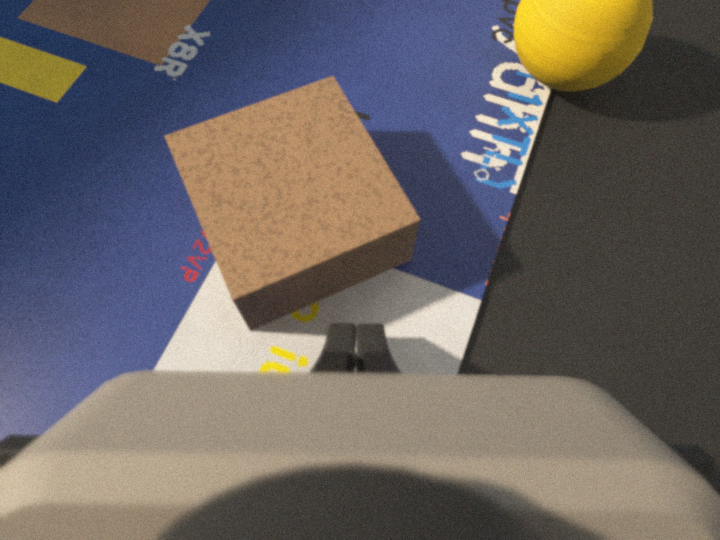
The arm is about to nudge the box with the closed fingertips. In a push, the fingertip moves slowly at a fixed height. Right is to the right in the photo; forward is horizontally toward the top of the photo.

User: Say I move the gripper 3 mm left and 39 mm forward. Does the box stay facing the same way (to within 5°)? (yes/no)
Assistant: no

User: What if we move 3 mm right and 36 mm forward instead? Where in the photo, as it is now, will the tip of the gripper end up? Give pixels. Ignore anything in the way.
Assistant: [364, 241]

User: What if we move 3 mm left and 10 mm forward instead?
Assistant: [347, 311]
